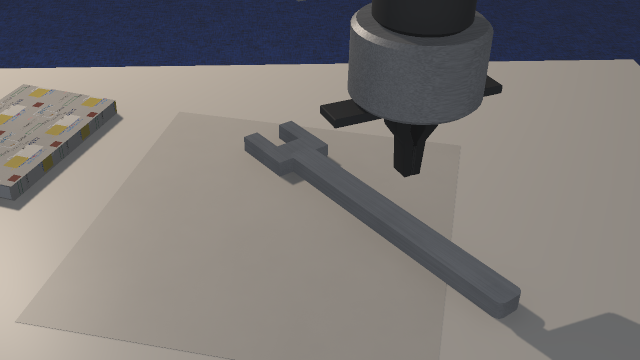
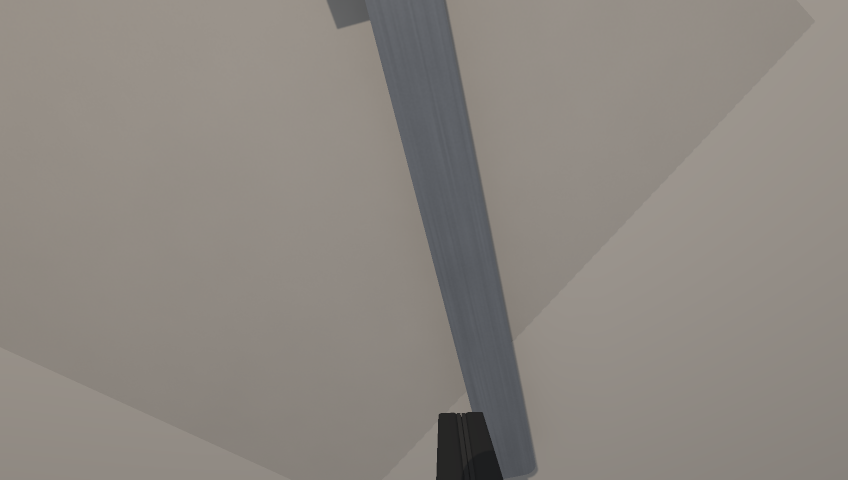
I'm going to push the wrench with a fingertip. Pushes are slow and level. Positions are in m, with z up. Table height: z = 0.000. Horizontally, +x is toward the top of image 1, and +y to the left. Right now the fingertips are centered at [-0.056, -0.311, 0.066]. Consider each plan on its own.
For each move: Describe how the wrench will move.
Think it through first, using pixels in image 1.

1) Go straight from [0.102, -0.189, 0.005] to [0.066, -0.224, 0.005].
Center of mass: [360, 199]
Path: [242, 129] to [281, 151]
Looking along the push, its line passes 0.005 m left of the center of mass.
The fingertip meets that side 34° from head-on, so it slides along it, and the force ends up near the center of mass.
Answer: It slides along with almost no turn.

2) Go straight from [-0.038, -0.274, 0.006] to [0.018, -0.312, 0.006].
Center of mass: [360, 199]
Path: [345, 226] to [392, 183]
Looking along the push, its line passes 0.009 m right of the center of mass.
Pushing on the right turns it counterclockwise.
Answer: It slides, and turns counterclockwise by about 20° (seen from above).

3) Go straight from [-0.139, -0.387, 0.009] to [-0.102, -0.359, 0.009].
Center of mass: [360, 199]
Path: [538, 326] to [481, 284]
The line of the push goes through the center of mass.
That leaves almost no lever to turn it.
Answer: It slides along with almost no turn.

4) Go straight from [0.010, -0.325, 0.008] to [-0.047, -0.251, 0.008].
Center of mass: [360, 199]
Path: [410, 188] to [313, 231]
Looking along the push, its line passes 0.012 m left of the center of mass.
Pushing on the left turns it clockwise.
Answer: It slides, and turns clockwise by about 30° (seen from above).

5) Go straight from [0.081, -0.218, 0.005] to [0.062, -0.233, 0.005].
Center of mass: [360, 199]
Path: [274, 142] to [291, 154]
Looking along the push, its line passes 0.001 m right of the center of mass.
That leaves almost no lever to turn it.
Answer: It slides along with almost no turn.
